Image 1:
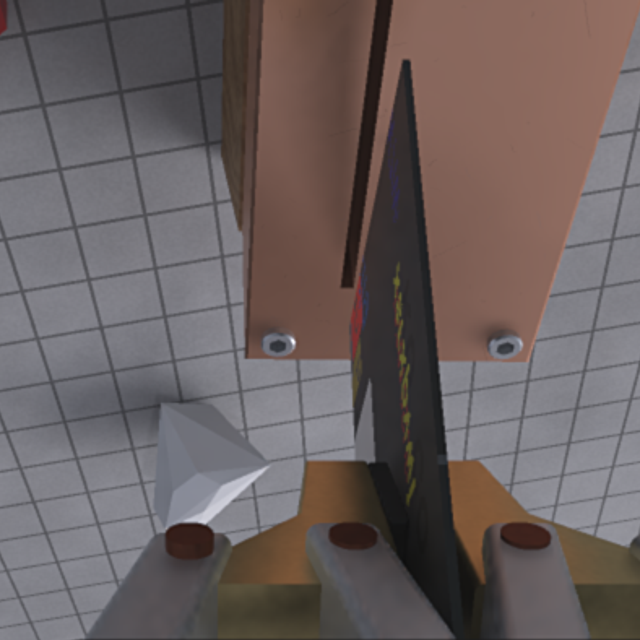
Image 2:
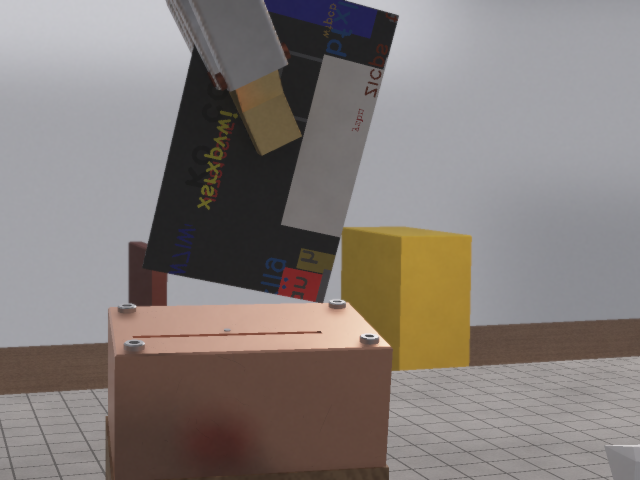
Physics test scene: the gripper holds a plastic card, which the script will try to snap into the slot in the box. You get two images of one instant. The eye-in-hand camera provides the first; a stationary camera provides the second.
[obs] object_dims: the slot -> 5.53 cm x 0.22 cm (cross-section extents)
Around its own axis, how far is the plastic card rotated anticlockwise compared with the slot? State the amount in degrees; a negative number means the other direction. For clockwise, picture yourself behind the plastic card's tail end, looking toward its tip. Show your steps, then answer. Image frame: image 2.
Across its tip, its midline runs from (146, 269) to (318, 302)
Matched to the slot, that would run from (146, 269) to (318, 302)
So it's rolled about 0°
So: 0
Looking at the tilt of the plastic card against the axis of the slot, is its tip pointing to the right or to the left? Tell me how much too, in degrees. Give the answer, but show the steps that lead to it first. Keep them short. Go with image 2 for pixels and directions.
Tip at (234, 286)
50 mm back along its center line: (276, 117)
If it were straight, that would be at (239, 112)
The difference has a component of 37.4 px to the right
At about 3.58 px/mm, that's 37.4 / 3.58 = 10.4 mm
Its tail end leans asin(10.4 / 50) = 12° that way, so its tip points to the left
So: left, 12°
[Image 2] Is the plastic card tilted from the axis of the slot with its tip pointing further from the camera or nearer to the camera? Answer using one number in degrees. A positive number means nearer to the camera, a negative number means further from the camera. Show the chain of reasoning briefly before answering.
If it were straight, the plastic card would be seen about 76° from end-on
It's seen about 77° from end-on
Its tail end leans 77 - 76 = 1° further from the camera, so its tip points nearer to the camera
So: 1
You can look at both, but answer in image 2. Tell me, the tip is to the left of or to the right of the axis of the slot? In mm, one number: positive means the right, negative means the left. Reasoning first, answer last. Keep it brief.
Tip at (234, 286), slot at (229, 334)
Gap along the axis ≈ 14.5 mm
Pushed straight in, it lands at (233, 334)
Its miss has a component of 4.1 px to the right
Scale that way ≈ 3.45 px/mm
Offset = 4.1 / 3.45 = 1.2 mm
So: 1.2
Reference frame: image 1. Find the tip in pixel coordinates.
(374, 213)
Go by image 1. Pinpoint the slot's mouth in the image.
(366, 143)
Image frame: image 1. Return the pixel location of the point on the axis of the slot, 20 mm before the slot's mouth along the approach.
(379, 232)
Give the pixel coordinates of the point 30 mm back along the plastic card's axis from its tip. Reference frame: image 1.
(387, 405)
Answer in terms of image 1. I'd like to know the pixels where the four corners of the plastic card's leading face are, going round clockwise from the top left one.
(400, 67), (408, 67), (356, 320), (350, 320)
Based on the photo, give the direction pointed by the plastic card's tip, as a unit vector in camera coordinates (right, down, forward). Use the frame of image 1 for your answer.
[0.03, -0.86, 0.51]
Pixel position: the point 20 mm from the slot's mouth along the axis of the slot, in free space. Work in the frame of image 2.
(230, 267)
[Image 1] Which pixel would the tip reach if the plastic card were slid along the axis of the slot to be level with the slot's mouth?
(365, 150)
